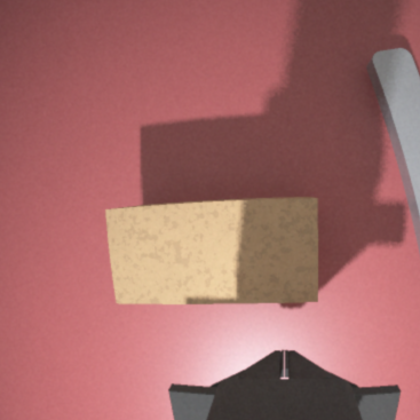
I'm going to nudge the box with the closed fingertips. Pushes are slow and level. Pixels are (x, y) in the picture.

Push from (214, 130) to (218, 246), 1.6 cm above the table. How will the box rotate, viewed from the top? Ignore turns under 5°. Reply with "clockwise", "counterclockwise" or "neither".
neither
